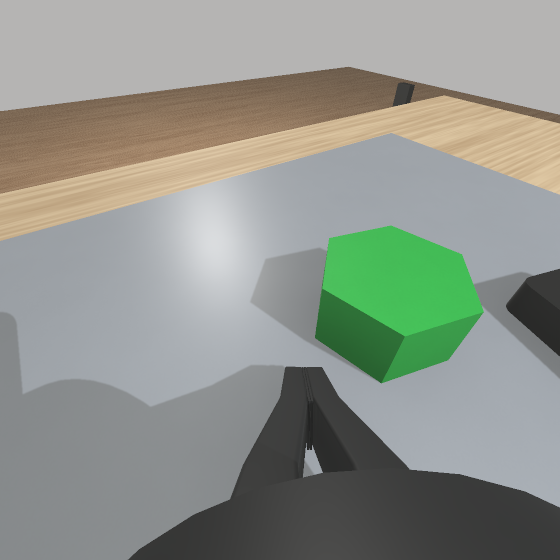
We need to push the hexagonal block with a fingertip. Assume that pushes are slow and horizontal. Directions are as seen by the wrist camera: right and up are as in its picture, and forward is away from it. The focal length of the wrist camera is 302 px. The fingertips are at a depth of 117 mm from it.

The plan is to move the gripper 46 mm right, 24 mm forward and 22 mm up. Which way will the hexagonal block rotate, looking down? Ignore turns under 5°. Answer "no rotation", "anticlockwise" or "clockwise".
anticlockwise

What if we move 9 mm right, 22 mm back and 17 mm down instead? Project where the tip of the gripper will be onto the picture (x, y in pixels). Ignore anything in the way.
[337, 466]

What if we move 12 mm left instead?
[271, 386]
